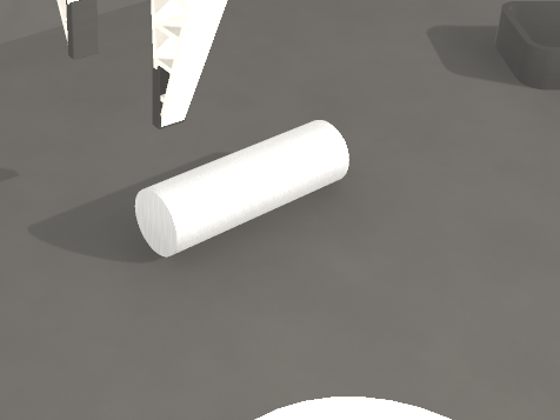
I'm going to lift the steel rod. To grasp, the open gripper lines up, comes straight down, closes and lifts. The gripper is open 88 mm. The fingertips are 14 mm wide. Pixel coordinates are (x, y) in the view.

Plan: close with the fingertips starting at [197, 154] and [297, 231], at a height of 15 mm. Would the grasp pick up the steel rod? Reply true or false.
true
